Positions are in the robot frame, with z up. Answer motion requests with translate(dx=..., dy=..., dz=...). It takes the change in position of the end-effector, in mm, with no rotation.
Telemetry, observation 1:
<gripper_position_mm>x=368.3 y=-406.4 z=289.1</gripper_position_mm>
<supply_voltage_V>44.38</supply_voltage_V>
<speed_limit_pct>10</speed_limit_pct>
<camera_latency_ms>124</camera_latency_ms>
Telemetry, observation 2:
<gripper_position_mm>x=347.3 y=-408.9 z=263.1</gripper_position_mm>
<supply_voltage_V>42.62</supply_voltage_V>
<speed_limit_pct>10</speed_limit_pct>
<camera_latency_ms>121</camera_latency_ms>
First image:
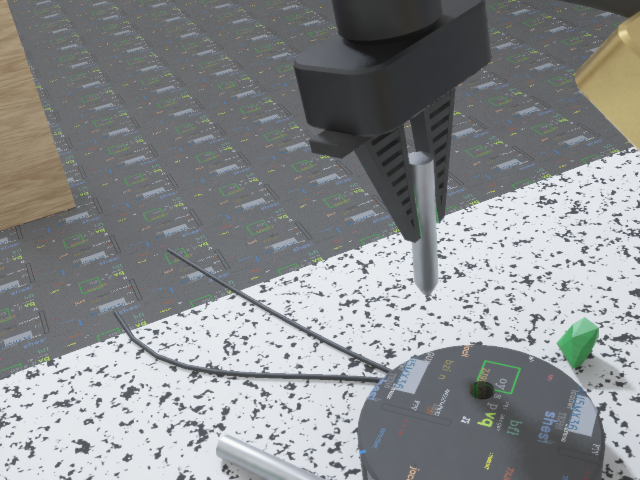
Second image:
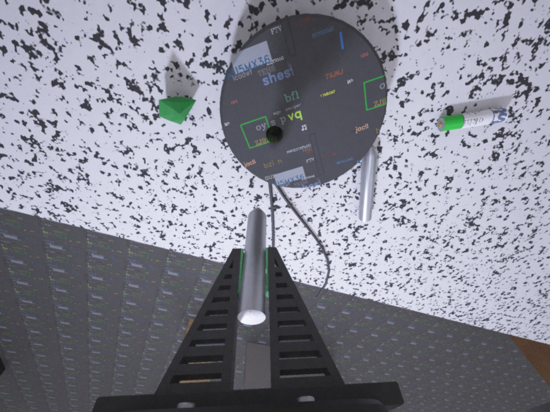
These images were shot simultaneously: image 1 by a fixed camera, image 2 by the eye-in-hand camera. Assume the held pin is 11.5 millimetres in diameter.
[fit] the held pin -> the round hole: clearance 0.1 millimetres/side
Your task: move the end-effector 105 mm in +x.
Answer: translate(dx=105.0, dy=0.0, dz=0.0)
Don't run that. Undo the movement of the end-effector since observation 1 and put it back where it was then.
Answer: translate(dx=21.0, dy=2.5, dz=26.0)
